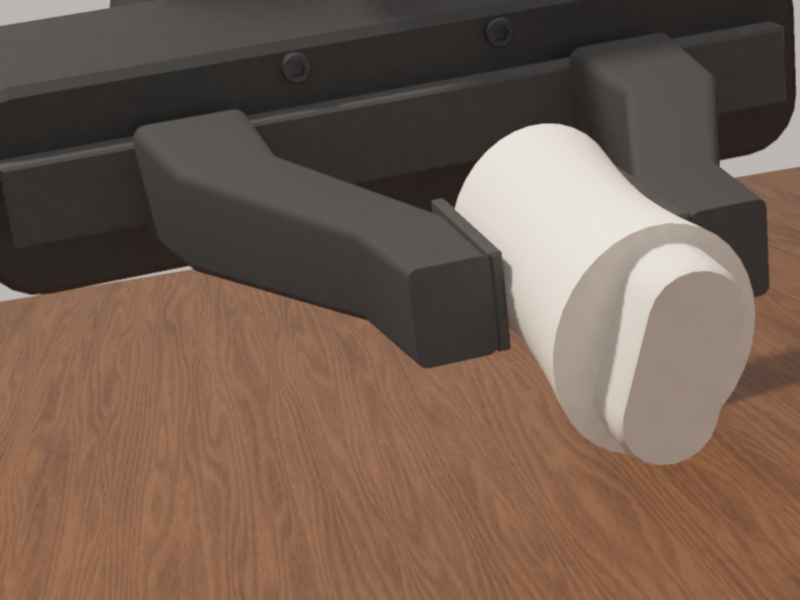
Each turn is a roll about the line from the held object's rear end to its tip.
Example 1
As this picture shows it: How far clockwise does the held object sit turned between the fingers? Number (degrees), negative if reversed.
17.6
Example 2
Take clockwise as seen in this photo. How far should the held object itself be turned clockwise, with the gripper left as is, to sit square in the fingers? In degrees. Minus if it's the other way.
-17.6
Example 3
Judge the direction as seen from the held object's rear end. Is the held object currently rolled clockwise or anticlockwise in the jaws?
Anticlockwise
